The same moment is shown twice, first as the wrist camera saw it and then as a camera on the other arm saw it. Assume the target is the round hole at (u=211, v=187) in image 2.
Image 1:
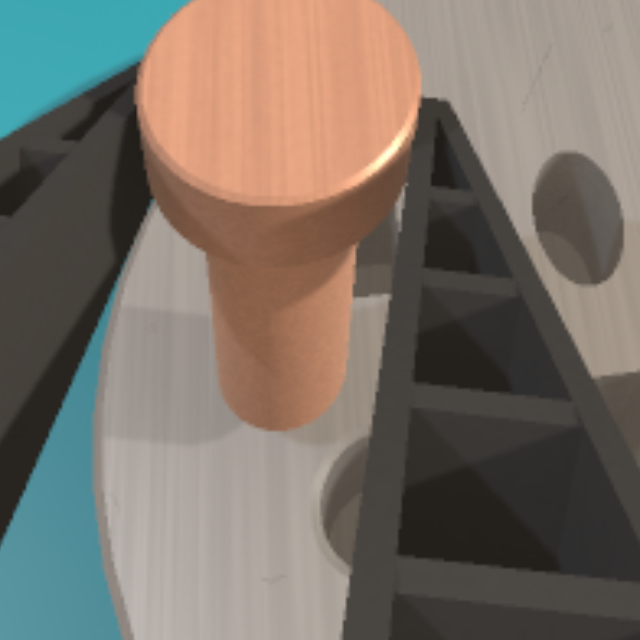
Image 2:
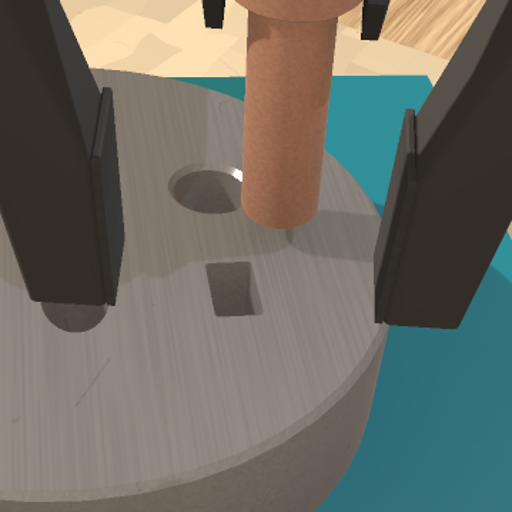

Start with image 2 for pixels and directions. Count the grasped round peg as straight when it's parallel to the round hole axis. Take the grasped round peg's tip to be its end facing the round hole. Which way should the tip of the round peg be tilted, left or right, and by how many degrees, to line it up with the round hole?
Left, 2 degrees
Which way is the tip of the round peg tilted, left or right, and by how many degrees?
Right, 2 degrees
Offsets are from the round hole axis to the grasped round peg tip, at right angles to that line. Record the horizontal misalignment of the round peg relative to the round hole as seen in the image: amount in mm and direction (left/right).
13.0 mm right
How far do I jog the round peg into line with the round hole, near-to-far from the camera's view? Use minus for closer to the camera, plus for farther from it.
+11.2 mm
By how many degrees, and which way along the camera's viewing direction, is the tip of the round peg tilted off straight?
6° away from the camera
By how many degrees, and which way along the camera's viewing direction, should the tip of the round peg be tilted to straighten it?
6° toward the camera
